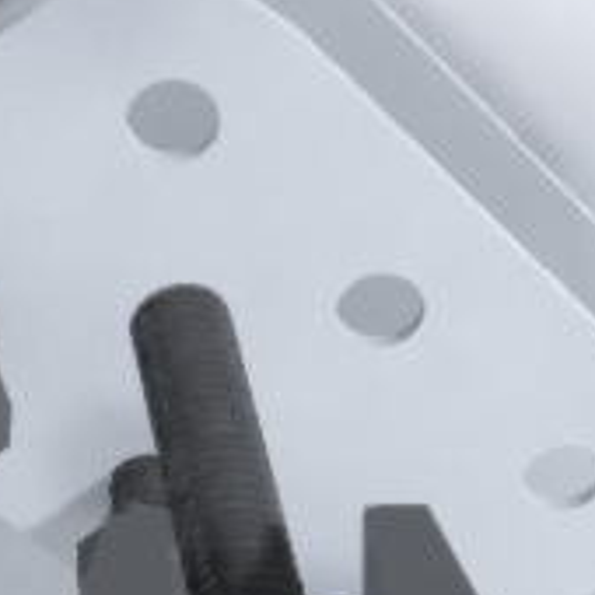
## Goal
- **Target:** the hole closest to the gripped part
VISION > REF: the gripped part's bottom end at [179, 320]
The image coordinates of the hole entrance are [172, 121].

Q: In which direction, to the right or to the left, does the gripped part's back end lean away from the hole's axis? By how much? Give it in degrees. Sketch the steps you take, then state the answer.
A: Tip at [179, 320]
20 mm back along its center line: [224, 503]
If it were straight, that would be at [185, 484]
The difference has a component of 38.5 px to the right
At about 14.3 px/mm, that's 38.5 / 14.3 = 2.7 mm
Its back end leans asin(2.7 / 20) = 8° that way, so its tip points to the left
Final answer: 8 degrees right
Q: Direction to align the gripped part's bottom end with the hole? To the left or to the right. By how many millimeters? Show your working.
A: Tip at [179, 320], hole at [172, 121]
Gap along the axis ≈ 30.1 mm
Pushed straight in, it lands at [172, 121]
Its miss has a component of 0.1 px to the right
Scale that way ≈ 11.57 px/mm
Offset = 0.1 / 11.57 = 0.0 mm
Final answer: 0.0 mm
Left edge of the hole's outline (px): [125, 123]
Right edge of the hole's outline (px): [220, 120]
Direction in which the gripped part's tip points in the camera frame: [-0.15, -0.70, 0.69]
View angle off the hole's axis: 30 degrees
